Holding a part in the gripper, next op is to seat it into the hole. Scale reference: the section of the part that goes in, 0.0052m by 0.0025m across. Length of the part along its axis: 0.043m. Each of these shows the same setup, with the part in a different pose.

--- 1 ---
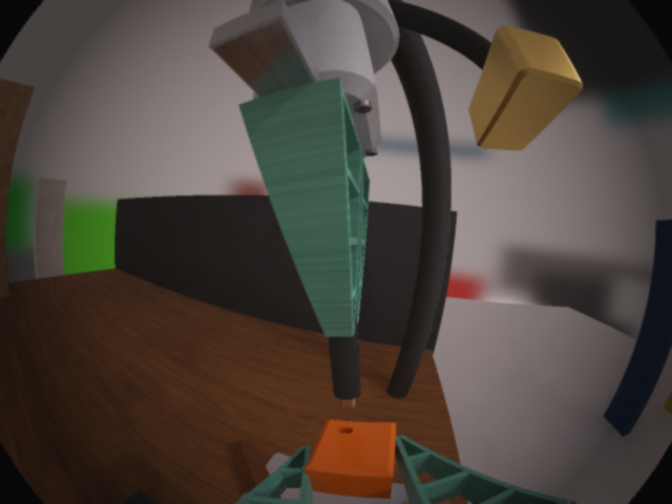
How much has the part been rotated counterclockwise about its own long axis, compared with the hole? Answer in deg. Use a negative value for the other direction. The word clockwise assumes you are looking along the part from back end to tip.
1

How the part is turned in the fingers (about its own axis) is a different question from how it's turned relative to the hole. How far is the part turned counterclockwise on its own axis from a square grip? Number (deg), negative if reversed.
0

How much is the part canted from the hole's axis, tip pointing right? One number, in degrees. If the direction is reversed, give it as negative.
0
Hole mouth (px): [344, 430]
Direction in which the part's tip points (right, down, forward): [0.07, 1.00, 0.02]

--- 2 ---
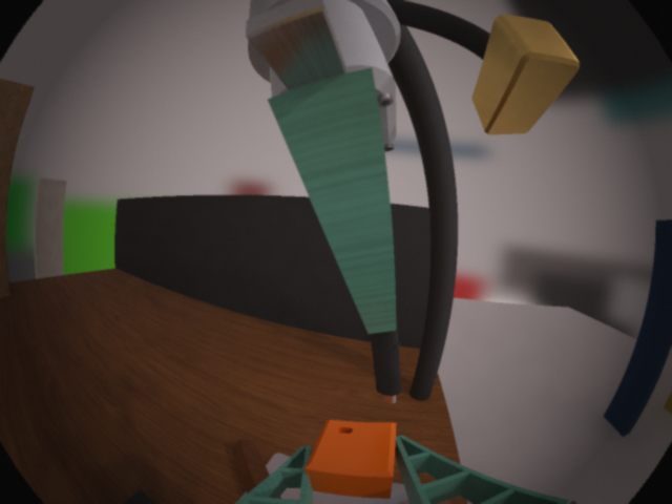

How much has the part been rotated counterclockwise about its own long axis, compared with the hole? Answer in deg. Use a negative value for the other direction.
-31

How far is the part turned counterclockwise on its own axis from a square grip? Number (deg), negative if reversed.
-31

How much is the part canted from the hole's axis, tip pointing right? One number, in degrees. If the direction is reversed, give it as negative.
4
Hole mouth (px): [344, 430]
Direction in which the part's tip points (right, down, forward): [0.14, 0.99, 0.02]

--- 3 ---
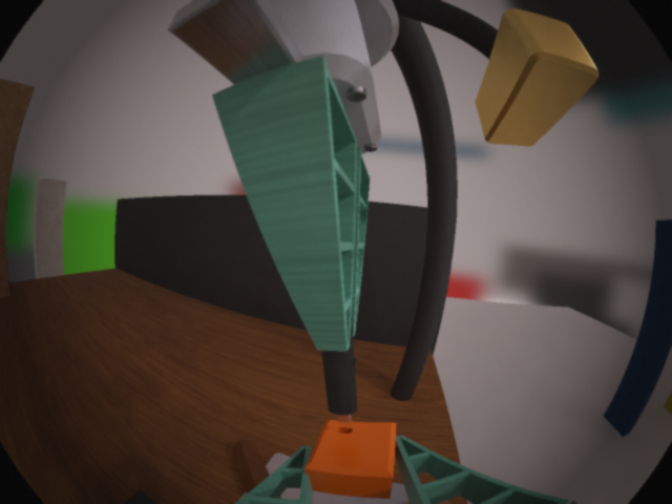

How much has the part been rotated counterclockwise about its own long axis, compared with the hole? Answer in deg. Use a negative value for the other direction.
0

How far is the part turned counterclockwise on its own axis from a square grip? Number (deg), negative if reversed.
0

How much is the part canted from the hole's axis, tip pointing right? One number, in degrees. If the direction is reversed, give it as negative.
0
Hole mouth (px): [344, 430]
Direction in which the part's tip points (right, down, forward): [0.07, 1.00, 0.02]

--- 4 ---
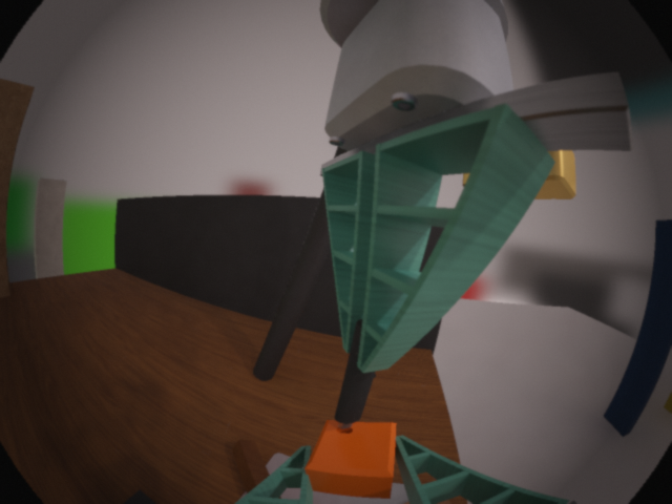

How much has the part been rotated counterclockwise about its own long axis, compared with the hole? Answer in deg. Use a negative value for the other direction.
35

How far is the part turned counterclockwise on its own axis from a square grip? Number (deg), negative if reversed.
0

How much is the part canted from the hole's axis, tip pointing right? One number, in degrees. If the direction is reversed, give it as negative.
-13
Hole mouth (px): [344, 430]
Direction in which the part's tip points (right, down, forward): [-0.16, 0.98, 0.12]

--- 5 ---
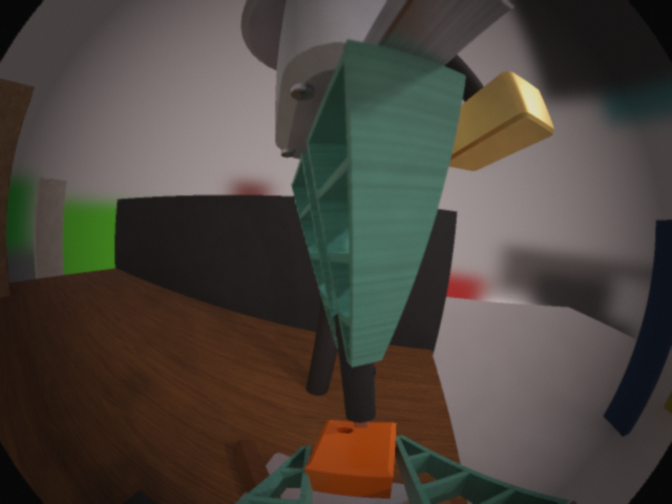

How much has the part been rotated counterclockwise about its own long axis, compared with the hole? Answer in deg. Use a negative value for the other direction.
6

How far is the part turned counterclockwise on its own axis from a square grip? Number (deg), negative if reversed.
-23

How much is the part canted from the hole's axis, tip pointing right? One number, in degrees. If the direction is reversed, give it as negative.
1
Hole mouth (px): [344, 430]
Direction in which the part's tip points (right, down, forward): [0.10, 0.99, 0.11]

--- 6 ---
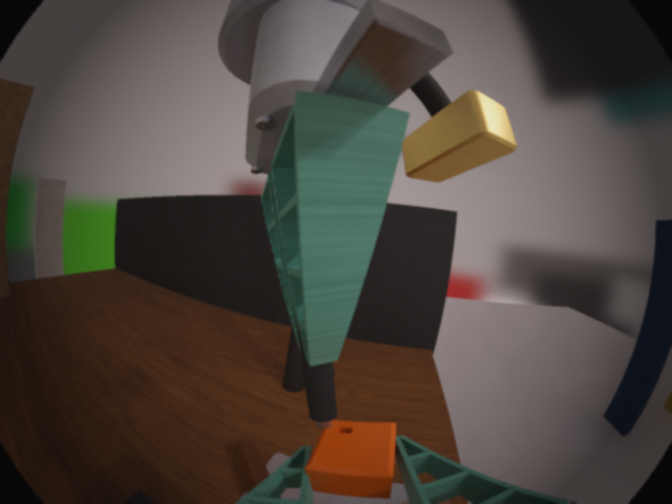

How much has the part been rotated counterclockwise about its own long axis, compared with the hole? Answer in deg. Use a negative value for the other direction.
11

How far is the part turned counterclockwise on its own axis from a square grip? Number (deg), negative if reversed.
-23

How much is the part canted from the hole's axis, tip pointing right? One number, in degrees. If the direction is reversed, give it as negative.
-1
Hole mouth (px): [344, 430]
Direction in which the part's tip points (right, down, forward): [0.06, 1.00, 0.02]

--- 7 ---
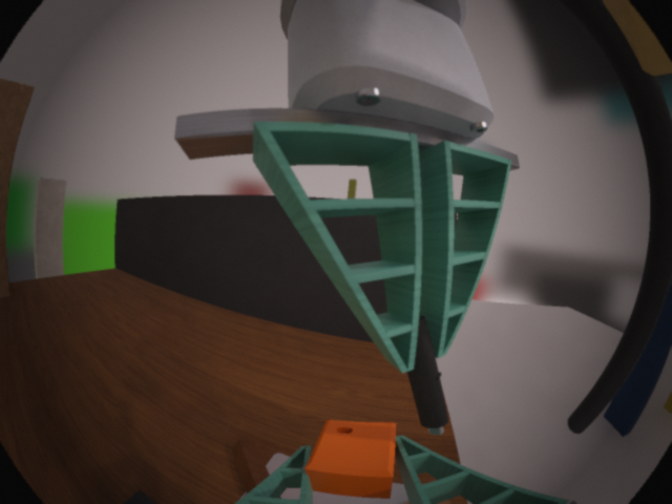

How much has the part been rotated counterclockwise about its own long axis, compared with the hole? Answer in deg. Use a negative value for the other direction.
-29

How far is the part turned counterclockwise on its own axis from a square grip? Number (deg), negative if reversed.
28

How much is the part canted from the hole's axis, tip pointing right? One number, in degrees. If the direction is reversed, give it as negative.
15
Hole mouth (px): [344, 430]
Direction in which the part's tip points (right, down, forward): [0.31, 0.95, -0.09]
